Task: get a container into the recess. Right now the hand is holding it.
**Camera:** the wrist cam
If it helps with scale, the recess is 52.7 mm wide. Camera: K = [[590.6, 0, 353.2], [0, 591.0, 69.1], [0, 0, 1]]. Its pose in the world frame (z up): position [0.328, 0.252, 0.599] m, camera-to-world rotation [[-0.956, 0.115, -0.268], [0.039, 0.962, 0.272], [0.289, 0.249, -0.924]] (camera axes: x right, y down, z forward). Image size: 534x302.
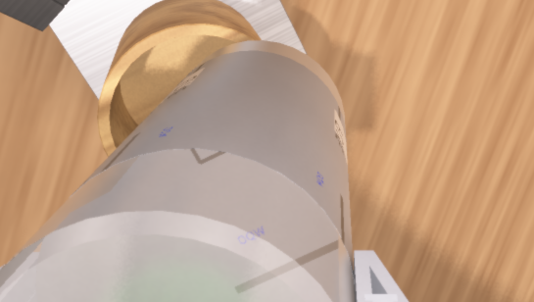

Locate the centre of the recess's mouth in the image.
(199, 117)
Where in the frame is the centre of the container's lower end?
(261, 121)
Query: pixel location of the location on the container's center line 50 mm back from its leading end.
(234, 193)
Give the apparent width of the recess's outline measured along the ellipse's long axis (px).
174 px
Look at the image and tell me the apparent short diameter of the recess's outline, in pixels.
158 px
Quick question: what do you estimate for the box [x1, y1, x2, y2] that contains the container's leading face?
[184, 45, 338, 191]
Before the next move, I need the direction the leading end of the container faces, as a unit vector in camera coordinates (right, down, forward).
[-0.03, -0.24, 0.97]
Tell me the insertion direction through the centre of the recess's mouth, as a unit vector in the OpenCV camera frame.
[-0.29, -0.25, 0.92]
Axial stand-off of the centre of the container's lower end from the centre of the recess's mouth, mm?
8.8 mm
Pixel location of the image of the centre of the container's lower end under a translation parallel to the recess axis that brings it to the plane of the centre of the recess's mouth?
(257, 112)
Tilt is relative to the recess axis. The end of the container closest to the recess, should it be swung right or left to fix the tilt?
It should be swung left.
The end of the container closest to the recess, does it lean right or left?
It leans right.
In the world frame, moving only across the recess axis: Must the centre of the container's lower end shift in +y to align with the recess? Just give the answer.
No
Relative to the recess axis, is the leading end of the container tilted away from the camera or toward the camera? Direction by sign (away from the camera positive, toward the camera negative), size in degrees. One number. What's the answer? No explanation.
4
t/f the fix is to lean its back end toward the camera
false
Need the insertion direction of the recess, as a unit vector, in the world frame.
[0.00, 0.00, -1.00]
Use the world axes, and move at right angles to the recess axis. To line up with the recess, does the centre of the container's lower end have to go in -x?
No
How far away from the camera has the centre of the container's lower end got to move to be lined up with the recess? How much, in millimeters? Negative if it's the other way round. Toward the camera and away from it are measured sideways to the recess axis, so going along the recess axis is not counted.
-3.8
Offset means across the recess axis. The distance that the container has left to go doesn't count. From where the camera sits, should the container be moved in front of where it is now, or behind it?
in front
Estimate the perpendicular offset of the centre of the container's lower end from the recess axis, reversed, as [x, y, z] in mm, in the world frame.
[18.0, -0.8, 0.0]
